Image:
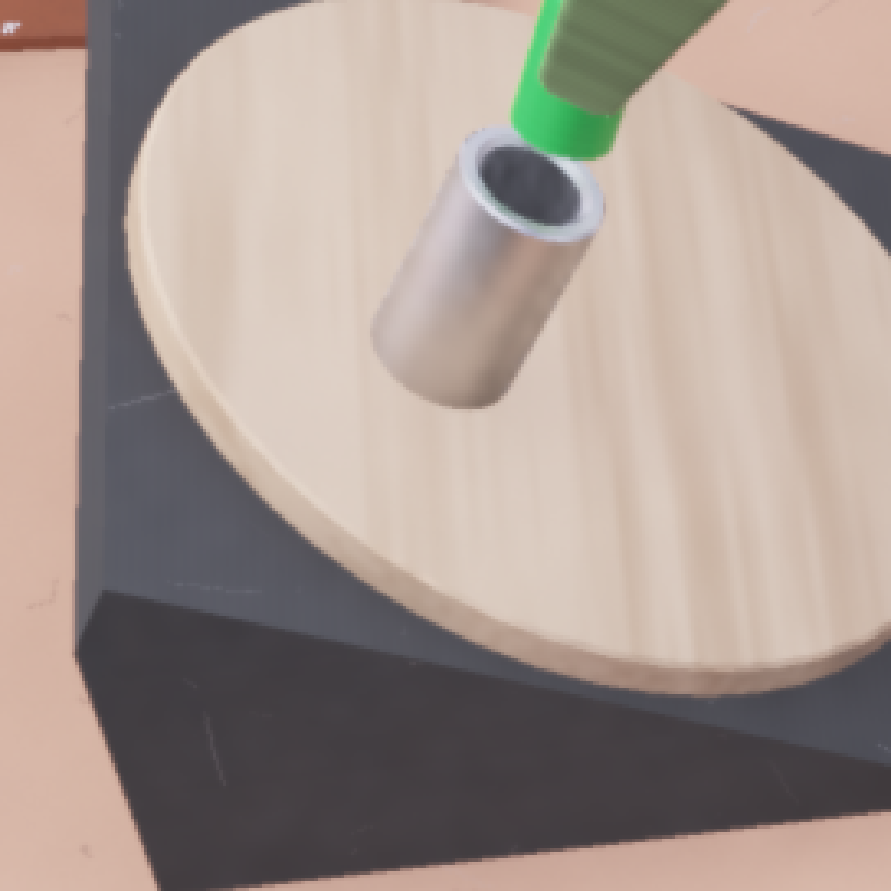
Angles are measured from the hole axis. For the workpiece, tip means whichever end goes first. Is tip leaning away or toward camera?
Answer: toward
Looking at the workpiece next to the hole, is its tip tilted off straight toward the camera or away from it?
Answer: Its tip is tilted off toward the camera.
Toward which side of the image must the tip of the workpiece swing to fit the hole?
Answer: Left
